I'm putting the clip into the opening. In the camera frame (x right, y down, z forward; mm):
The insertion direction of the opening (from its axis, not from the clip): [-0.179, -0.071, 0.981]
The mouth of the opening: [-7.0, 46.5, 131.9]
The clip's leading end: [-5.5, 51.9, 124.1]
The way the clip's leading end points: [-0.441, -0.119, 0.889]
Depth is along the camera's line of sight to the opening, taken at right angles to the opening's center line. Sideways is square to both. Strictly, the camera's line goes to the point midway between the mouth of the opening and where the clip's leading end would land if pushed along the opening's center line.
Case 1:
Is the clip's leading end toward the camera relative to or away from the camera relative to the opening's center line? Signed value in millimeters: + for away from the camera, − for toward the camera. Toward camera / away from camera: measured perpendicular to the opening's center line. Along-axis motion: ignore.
4.6
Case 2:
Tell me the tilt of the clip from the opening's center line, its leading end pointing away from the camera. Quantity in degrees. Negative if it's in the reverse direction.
-7
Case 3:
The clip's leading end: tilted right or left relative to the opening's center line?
left
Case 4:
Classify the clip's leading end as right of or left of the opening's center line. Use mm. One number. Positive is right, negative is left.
-1.3
